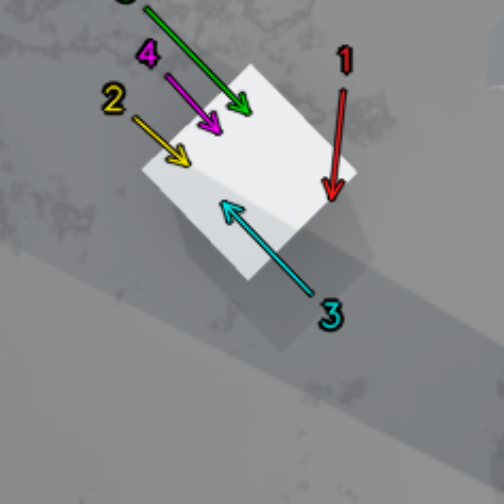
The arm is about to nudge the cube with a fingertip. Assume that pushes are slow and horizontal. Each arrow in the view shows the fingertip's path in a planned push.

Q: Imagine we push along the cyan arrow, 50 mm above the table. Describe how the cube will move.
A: It slides, and turns clockwise by about 30° (seen from above).
